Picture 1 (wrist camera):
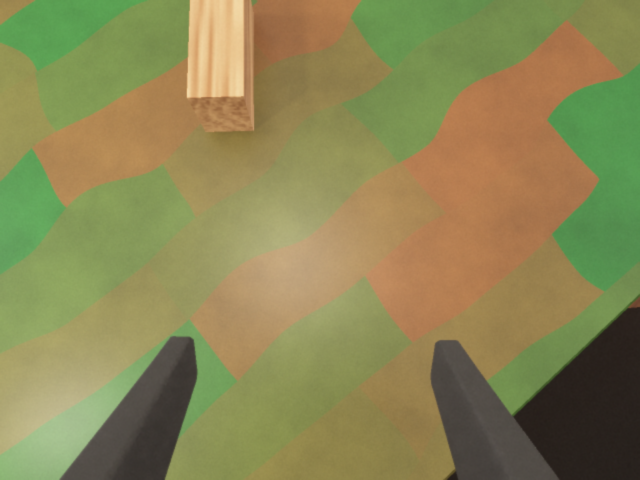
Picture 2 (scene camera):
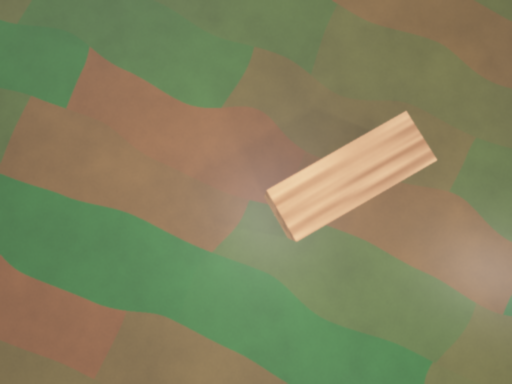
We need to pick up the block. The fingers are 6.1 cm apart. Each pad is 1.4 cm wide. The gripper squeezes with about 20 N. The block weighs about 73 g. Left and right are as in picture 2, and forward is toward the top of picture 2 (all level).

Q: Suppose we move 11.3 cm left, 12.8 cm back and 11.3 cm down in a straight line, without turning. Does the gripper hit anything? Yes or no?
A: No
